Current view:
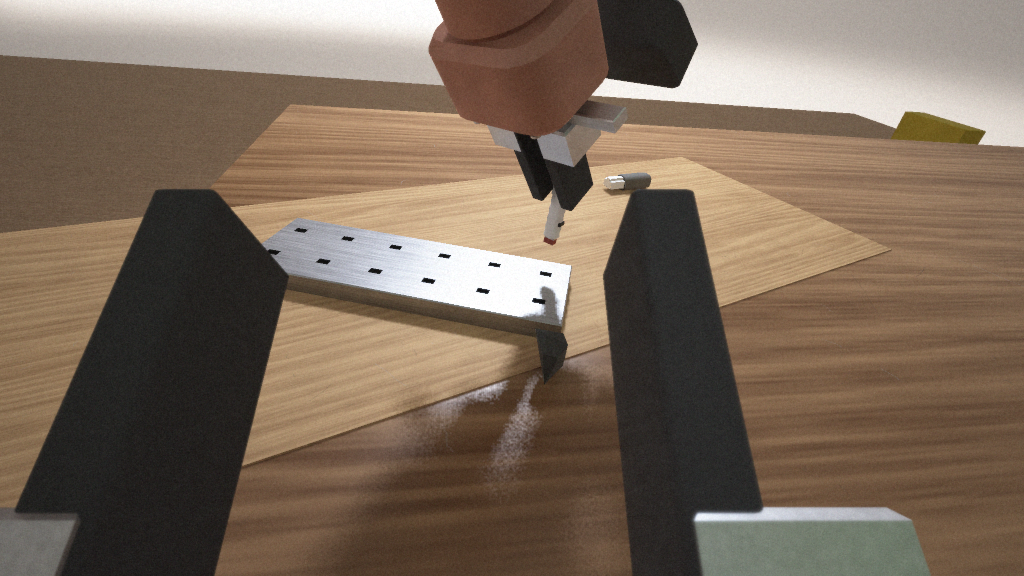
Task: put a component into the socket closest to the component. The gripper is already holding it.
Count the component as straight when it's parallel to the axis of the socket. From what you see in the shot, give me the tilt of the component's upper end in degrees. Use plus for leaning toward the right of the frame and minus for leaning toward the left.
4°
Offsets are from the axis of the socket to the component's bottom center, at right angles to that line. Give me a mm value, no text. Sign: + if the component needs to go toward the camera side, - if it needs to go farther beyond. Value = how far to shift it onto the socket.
2.7
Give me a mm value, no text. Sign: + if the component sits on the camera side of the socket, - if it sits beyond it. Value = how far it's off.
-2.7
